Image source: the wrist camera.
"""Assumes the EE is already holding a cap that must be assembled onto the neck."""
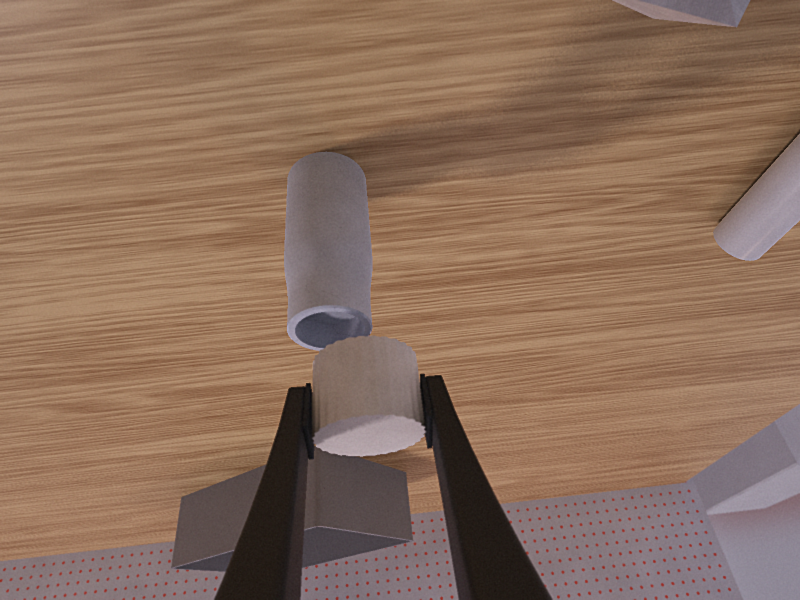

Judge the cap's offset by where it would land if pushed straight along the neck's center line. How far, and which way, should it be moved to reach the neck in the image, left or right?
9.6 mm left
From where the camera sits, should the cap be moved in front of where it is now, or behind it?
in front
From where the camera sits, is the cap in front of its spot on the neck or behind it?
behind
